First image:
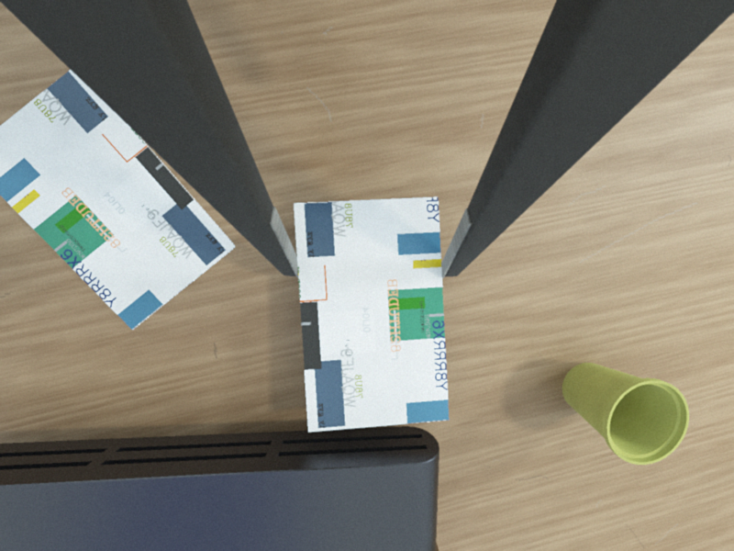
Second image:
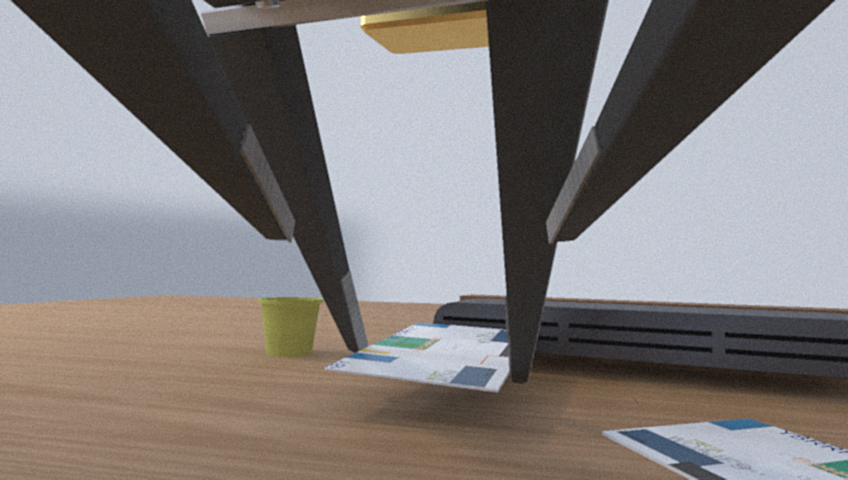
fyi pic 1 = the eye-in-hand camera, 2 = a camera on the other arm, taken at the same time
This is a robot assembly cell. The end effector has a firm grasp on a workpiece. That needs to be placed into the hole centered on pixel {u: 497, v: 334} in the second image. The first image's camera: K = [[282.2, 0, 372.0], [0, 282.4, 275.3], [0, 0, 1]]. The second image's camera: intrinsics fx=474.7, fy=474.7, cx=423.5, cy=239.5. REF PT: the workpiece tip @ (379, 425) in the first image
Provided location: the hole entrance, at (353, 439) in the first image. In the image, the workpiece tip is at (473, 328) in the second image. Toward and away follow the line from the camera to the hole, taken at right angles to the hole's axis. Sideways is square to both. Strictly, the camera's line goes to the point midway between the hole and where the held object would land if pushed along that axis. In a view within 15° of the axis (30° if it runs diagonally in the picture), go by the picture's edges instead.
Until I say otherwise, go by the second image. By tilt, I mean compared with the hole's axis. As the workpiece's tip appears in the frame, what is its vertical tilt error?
Tip tilted up
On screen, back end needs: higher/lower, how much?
Higher, 5°
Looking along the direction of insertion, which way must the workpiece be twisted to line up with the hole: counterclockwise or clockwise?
counterclockwise
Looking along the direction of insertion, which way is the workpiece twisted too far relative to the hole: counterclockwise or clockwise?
clockwise
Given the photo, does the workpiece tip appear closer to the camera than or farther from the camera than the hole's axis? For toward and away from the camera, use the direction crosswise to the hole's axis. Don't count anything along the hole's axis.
farther
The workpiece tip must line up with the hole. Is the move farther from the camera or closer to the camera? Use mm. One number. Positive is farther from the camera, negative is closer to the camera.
-8
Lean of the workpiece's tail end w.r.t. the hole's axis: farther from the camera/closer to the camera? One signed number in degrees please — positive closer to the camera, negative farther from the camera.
1
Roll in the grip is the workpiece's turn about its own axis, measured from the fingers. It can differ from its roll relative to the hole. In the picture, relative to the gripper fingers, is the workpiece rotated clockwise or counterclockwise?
It's rotated counterclockwise.
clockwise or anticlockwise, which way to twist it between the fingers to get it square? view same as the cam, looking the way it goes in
clockwise
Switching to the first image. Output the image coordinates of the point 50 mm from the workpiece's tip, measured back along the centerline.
(372, 295)
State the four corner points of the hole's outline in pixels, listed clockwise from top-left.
(283, 440), (421, 434), (422, 437), (282, 444)
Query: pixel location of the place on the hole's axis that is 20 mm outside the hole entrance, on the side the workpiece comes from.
(353, 390)
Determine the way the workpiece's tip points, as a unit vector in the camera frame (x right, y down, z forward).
[0.06, 1.00, 0.03]
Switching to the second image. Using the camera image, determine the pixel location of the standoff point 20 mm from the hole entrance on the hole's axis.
(486, 340)
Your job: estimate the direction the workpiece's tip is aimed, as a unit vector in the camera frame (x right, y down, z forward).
[0.33, 0.00, 0.94]
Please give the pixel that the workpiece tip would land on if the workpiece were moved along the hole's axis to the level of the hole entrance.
(477, 326)
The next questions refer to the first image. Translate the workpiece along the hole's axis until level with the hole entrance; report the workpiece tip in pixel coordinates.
(379, 443)
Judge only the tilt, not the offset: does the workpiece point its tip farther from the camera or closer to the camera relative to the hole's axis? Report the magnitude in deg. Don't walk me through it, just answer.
closer, 4°
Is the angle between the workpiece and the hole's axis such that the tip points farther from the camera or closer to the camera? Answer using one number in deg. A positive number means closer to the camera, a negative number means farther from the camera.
4
